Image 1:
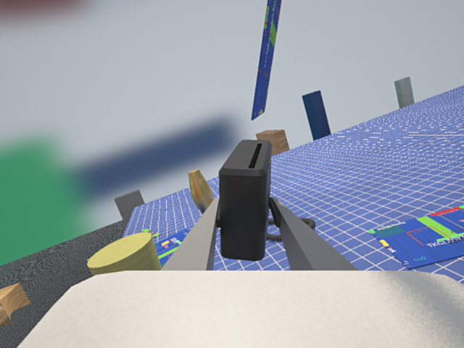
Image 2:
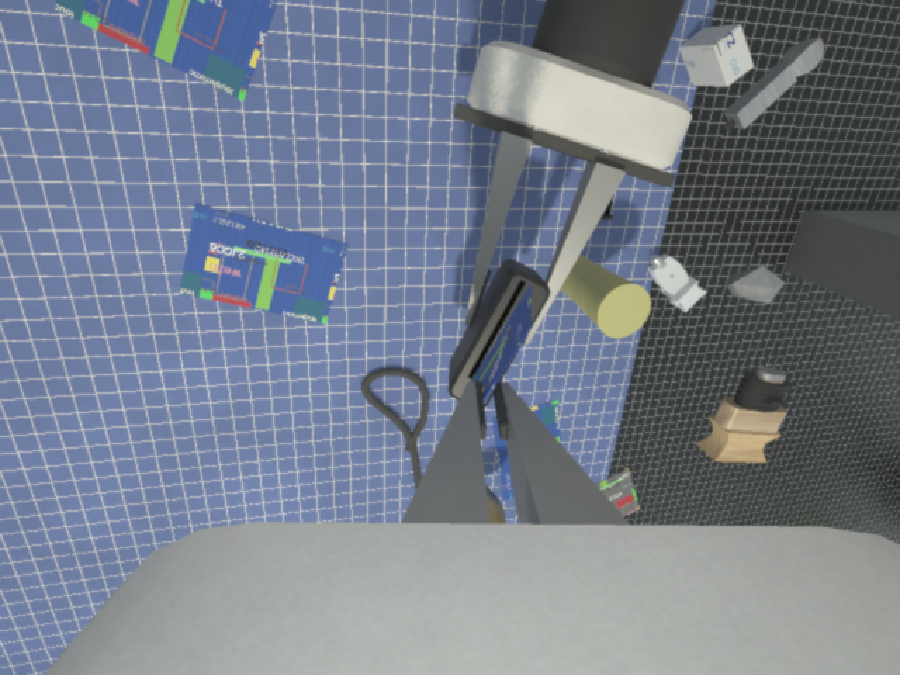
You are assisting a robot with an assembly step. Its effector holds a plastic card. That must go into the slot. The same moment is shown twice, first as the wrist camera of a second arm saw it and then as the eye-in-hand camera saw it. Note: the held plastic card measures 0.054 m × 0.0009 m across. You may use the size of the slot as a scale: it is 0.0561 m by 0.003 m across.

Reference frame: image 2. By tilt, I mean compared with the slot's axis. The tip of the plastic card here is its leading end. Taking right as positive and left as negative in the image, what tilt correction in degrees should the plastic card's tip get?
-7°

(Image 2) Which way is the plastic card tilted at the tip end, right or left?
Right

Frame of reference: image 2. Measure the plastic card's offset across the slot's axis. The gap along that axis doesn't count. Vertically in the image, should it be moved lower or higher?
Lower

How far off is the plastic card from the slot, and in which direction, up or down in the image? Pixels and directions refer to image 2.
3.2 mm up

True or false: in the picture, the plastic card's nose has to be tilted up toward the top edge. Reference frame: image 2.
True

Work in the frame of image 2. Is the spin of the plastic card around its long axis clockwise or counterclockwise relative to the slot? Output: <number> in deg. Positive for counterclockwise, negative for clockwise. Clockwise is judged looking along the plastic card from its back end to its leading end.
-2

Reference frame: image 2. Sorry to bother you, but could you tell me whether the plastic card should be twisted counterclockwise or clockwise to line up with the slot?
Counterclockwise

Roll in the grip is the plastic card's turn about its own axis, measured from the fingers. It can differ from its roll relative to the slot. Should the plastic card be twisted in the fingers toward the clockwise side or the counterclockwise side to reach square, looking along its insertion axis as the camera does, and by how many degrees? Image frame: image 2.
the counterclockwise side, 29 degrees

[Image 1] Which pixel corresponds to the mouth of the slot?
(256,153)

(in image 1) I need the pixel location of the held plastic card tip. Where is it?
(259,115)

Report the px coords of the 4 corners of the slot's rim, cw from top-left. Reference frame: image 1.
(257,143), (262,143), (254,168), (247,168)

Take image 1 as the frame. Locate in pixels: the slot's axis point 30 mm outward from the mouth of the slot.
(257,97)

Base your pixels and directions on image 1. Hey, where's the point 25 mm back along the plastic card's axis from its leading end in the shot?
(266,64)

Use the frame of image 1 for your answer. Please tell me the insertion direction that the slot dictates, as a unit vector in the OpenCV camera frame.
[0.01, 0.95, 0.31]

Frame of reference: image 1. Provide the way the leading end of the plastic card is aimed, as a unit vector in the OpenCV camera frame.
[-0.12, 0.95, 0.30]

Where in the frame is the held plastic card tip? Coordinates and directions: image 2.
(499,336)

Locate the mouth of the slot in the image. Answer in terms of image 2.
(495,331)

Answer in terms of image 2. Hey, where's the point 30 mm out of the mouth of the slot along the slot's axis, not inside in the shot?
(500,348)

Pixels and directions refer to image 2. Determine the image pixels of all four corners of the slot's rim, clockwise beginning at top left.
(520,279), (526,282), (472,379), (467,377)

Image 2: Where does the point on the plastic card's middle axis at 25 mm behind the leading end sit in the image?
(496,350)

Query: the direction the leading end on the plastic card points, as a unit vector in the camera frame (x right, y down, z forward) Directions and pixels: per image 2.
[0.14, -0.24, 0.96]

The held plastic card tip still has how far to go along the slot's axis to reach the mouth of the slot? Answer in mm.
21.2 mm

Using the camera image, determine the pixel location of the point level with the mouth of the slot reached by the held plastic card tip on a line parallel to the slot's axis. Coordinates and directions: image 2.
(496,324)

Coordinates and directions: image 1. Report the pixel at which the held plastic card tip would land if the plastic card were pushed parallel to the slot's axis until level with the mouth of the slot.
(258,155)

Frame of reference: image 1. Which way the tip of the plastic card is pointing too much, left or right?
It points too much to the left.
